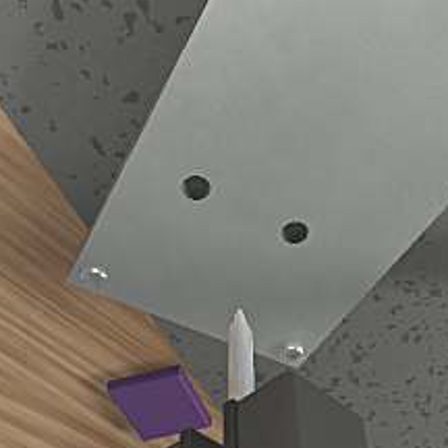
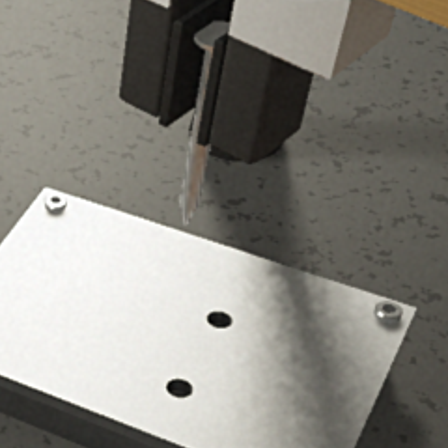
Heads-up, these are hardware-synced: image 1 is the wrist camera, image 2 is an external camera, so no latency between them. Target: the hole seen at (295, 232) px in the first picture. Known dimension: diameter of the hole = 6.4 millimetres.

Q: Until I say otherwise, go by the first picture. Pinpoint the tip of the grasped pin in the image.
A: (239, 310)
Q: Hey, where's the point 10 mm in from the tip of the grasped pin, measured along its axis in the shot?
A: (240, 350)
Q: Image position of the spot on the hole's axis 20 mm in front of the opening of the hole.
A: (301, 289)
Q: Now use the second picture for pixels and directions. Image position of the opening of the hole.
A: (219, 319)
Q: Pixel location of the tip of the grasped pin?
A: (185, 224)
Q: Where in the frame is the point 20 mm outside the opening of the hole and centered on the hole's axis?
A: (232, 259)
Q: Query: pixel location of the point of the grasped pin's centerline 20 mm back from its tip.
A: (198, 150)
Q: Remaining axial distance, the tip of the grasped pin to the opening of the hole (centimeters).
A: 4.33 cm
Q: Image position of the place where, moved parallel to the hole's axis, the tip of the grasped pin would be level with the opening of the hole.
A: (161, 361)
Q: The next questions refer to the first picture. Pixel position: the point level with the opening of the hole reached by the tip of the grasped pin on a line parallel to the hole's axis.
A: (235, 175)
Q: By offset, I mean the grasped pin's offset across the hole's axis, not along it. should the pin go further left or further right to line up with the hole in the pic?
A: further right
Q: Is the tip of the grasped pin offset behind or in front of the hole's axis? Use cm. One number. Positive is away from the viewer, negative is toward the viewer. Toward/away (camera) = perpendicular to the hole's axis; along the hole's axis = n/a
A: -1.71
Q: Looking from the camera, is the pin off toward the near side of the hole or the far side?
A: Near side
